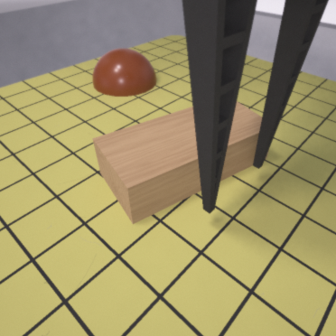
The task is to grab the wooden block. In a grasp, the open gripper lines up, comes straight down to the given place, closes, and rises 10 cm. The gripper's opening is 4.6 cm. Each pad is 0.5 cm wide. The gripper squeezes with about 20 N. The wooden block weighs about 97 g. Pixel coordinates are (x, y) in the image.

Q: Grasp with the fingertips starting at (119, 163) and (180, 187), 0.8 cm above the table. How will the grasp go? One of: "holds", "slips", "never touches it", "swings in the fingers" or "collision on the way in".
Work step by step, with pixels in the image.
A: Way in: a finger hits the wooden block at (189, 162).
Answer: collision on the way in
